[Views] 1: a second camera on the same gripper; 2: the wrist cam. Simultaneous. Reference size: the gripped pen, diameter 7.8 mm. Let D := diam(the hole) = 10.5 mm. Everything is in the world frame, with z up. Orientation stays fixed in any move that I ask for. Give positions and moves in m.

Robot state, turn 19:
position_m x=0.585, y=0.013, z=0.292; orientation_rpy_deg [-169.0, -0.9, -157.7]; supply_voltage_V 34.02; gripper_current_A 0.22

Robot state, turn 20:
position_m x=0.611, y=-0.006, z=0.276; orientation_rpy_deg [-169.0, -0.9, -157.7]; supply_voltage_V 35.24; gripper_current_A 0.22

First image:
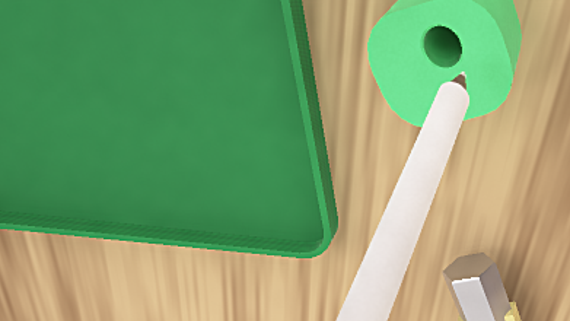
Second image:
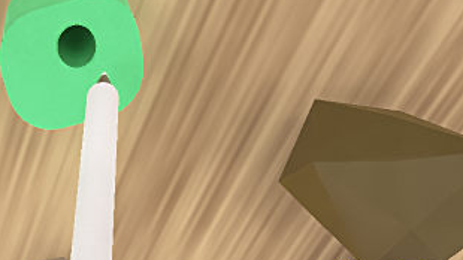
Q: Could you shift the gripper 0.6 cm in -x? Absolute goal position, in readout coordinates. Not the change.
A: x=0.605, y=-0.006, z=0.276
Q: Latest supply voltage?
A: 35.24 V
